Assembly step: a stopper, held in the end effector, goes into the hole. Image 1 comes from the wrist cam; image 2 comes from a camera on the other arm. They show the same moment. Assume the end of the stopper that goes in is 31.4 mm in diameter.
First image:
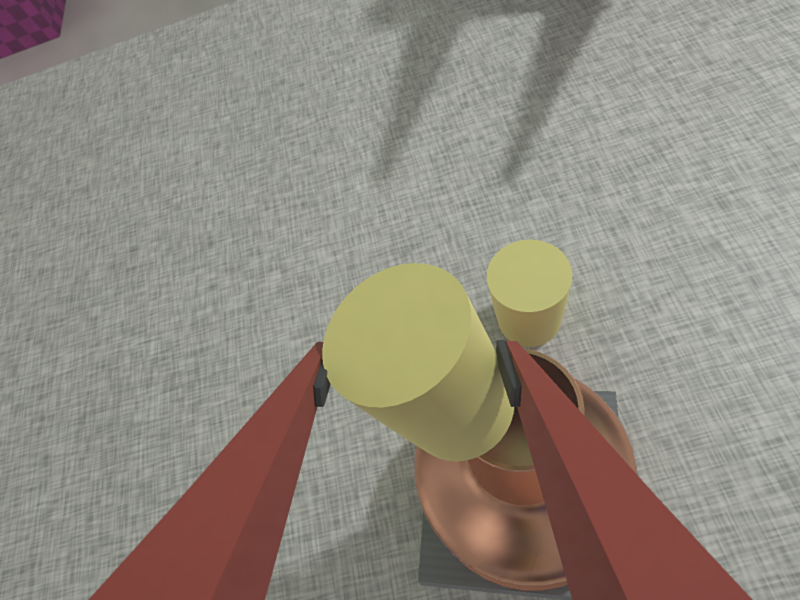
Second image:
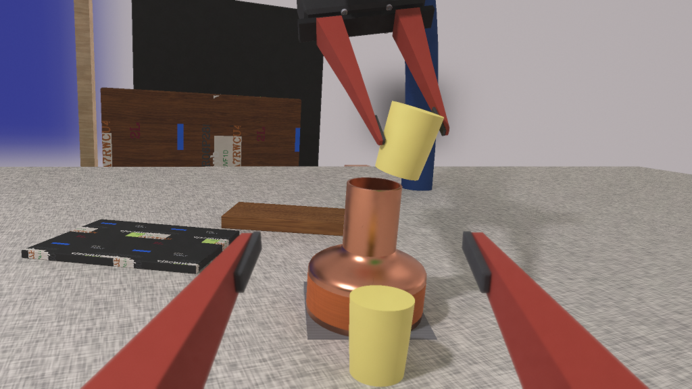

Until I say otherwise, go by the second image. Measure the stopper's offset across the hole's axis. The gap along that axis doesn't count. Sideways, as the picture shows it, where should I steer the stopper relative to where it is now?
Further left
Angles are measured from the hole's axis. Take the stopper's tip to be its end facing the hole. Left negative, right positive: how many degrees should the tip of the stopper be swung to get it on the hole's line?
13°
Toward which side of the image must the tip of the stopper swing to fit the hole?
Right
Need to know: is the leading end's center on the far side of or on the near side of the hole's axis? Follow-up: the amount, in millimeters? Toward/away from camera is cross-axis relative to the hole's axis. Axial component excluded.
far side, 6.1 mm
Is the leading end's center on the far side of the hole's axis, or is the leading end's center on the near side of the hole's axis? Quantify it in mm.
far side, 6.1 mm
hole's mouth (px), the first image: [516, 405]
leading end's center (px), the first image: [459, 406]
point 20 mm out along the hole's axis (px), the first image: [514, 375]
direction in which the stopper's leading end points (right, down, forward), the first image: [0.41, 0.53, 0.74]
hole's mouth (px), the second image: [374, 183]
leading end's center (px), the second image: [396, 172]
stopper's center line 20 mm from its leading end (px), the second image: [406, 142]
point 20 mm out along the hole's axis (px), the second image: [377, 152]
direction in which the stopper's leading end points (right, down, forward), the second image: [-0.29, 0.92, 0.25]
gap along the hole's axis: 7.2 mm
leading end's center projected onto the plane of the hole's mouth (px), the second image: [395, 183]
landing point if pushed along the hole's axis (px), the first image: [462, 415]
